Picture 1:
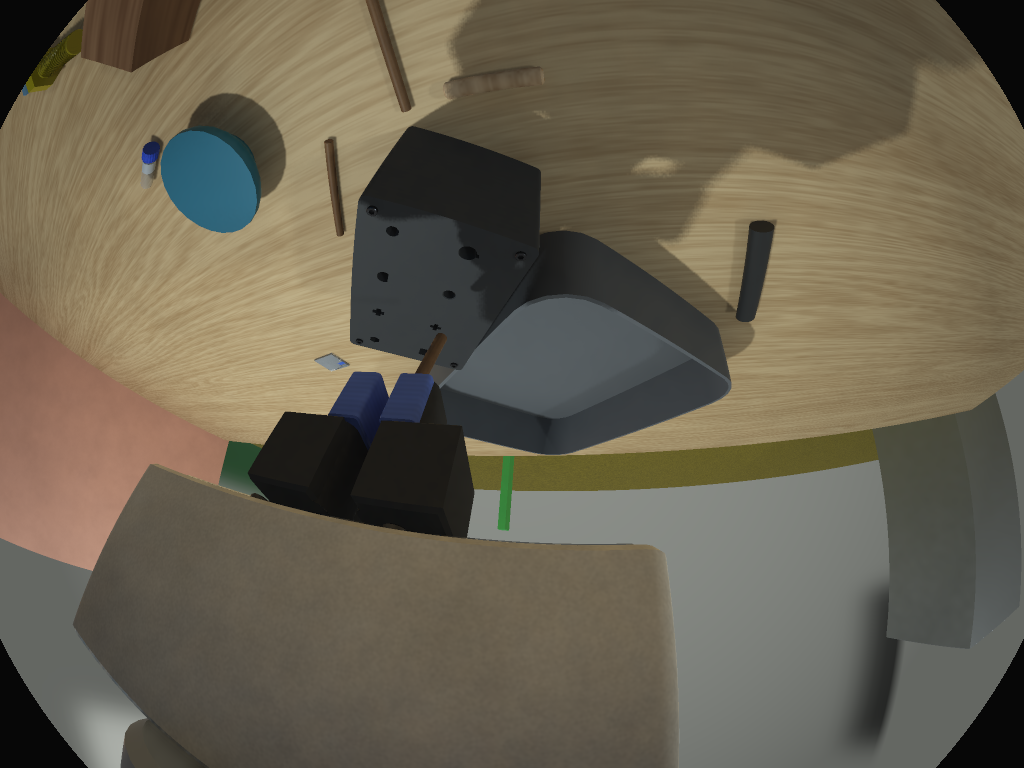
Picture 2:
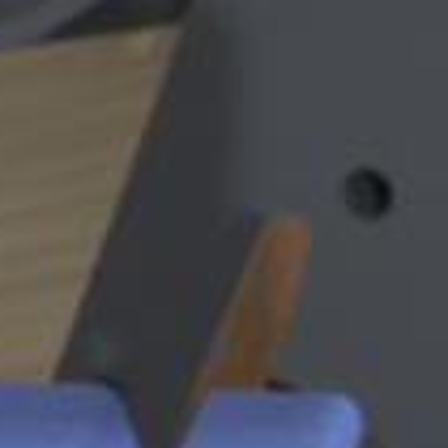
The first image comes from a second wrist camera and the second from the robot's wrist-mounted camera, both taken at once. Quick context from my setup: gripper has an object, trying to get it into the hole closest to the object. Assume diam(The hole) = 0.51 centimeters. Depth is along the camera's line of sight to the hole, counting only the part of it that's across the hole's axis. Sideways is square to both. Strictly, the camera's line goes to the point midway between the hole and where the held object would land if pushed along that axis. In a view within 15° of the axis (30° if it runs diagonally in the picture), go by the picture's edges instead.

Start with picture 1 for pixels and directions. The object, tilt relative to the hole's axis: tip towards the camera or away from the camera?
away
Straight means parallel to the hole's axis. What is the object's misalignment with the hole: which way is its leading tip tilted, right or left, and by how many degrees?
Right, 12.0 degrees
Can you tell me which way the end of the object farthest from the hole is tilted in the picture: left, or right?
Left
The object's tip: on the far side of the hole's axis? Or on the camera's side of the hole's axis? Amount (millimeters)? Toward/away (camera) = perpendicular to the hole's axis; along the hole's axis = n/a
0 mm
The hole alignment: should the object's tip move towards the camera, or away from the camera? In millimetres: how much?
0 mm
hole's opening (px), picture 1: (449, 295)
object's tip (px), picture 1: (441, 337)
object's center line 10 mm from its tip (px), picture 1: (432, 354)
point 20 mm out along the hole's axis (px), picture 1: (440, 335)
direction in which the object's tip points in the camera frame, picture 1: [0.19, -0.69, 0.70]
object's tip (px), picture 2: (287, 235)
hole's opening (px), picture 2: (366, 195)
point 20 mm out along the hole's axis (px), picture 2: (300, 231)
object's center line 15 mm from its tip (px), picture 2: (251, 329)
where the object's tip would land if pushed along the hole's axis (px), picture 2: (359, 196)
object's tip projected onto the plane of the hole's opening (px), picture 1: (450, 294)
